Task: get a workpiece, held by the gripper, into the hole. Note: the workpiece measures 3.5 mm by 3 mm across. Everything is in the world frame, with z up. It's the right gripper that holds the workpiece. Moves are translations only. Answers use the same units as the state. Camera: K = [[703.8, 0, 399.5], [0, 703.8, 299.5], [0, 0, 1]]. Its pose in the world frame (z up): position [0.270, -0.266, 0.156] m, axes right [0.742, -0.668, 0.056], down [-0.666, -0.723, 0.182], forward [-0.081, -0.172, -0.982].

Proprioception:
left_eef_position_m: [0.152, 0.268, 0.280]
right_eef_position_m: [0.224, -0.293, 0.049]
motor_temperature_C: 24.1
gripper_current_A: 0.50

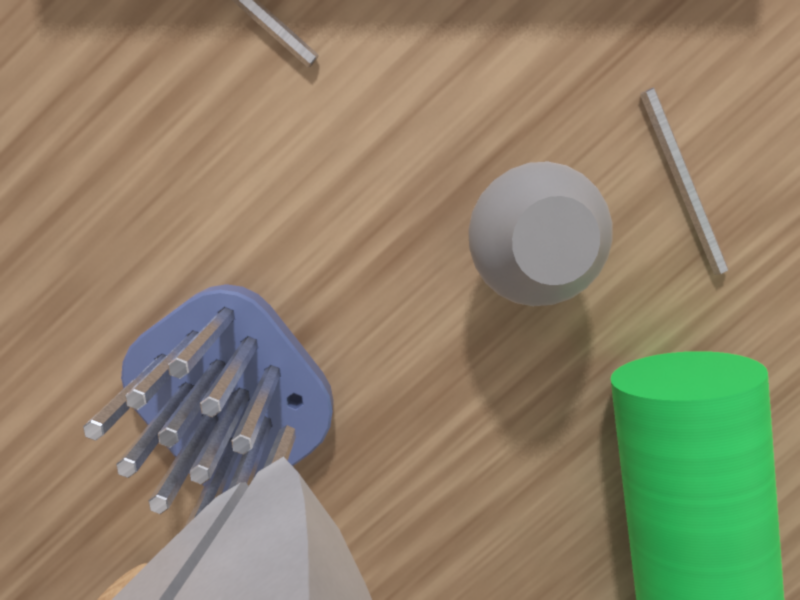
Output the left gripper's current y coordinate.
0.268
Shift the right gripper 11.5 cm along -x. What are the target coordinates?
[0.109, -0.293, 0.049]
